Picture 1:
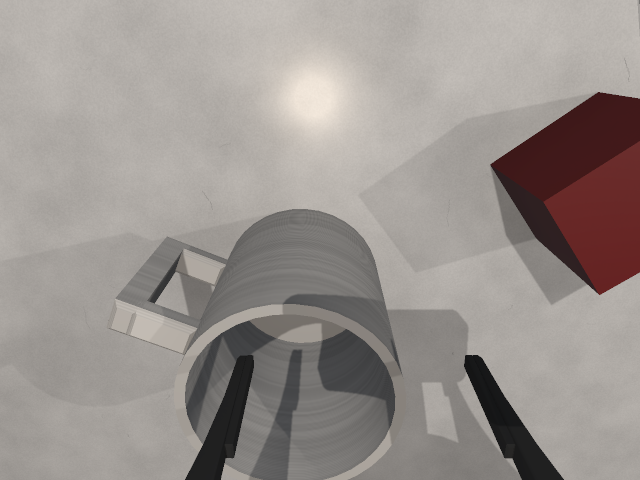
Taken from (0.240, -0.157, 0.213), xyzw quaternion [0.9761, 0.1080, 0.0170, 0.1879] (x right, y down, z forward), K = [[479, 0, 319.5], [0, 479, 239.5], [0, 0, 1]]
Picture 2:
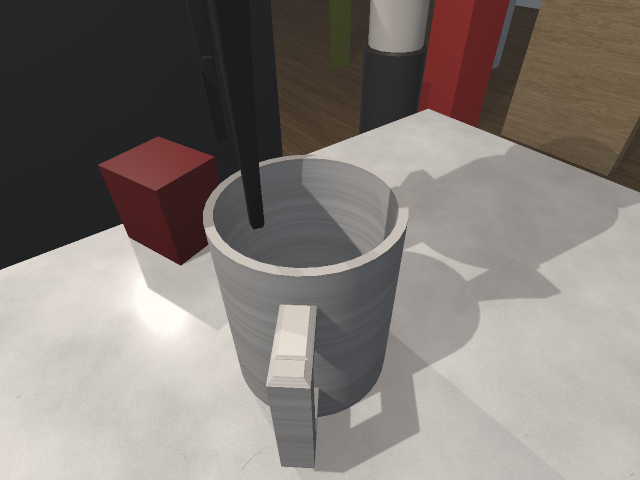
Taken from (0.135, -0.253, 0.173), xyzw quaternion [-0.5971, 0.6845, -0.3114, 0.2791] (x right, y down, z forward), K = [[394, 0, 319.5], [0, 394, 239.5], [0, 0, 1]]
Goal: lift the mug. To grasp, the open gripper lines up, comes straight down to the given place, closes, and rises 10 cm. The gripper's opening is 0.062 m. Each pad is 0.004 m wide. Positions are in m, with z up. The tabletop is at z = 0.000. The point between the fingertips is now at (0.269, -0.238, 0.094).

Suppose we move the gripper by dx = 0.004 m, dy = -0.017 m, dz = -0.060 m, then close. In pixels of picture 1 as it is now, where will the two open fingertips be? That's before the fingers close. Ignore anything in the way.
(275, 310) and (421, 309)

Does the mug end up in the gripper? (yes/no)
yes

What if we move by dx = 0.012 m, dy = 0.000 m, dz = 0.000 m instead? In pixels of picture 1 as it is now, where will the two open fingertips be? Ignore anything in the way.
(292, 367) and (501, 367)

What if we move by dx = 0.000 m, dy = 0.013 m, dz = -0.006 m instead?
(264, 312) and (472, 312)

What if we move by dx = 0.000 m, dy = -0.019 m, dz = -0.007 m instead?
(247, 393) and (439, 393)

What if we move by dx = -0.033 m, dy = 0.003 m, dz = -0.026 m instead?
(169, 289) and (352, 289)

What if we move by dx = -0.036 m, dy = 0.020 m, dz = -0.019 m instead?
(160, 250) and (359, 249)

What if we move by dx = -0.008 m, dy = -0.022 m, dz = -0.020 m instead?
(228, 372) and (405, 372)

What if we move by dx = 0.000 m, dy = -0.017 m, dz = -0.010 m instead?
(249, 385) and (438, 385)

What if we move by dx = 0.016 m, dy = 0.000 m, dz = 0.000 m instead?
(306, 370) and (514, 369)
